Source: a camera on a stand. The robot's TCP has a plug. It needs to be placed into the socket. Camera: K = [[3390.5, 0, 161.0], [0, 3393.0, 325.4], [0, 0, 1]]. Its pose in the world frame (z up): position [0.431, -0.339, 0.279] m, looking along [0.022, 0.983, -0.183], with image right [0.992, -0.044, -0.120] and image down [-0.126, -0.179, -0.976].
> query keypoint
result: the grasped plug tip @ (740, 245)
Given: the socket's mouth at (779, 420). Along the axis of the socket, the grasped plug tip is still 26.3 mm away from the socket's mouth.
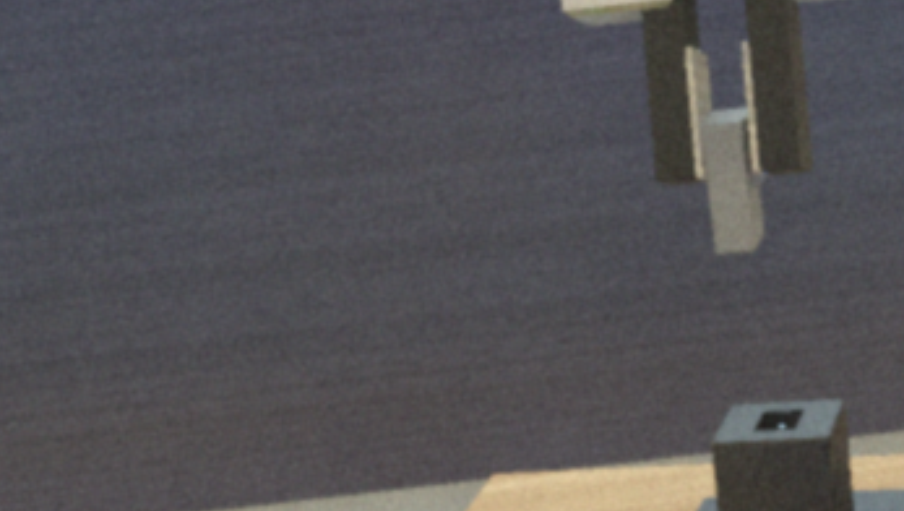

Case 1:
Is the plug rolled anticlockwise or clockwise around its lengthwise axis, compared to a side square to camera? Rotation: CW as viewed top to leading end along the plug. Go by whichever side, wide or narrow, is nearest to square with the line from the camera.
clockwise
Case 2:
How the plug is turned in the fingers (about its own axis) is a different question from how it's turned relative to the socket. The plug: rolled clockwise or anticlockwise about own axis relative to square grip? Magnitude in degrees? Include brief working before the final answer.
Across its leading end, its midline runs from (721, 247) to (759, 243)
Square in the fingers, that would run from (721, 247) to (759, 243)
So it's rolled about 0°
Answer: 0°
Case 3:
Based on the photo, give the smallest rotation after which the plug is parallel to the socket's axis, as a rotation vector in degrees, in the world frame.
[1, 1, 0]
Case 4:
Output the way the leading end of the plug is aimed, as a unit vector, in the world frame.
[0.02, -0.01, -1.00]
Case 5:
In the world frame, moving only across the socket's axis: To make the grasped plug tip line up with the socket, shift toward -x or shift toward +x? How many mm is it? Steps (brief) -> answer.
Move to the right ≈ 3.2 mm, along [0.98, -0.20, 0.00]
Move away from the viewer ≈ -0.4 mm, along [0.20, 0.98, 0.00]
x: 3.2 × 0.98 + -0.4 × 0.2 = 3.1 mm
Answer: 3.1 mm +x
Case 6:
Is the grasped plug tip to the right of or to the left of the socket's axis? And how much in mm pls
3.2 mm left
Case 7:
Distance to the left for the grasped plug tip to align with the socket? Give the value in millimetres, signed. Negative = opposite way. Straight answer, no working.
-3.2
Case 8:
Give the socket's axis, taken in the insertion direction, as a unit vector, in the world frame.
[0.00, 0.00, -1.00]
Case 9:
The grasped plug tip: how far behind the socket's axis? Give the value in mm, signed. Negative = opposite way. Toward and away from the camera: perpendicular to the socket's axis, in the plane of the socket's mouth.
0.4
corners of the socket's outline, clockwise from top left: (762, 411), (805, 409), (795, 429), (752, 432)
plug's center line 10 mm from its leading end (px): (732, 177)
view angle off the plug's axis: 80°
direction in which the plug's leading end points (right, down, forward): [0.14, 0.97, 0.17]
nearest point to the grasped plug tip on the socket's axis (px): (763, 243)
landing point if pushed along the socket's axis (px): (756, 421)
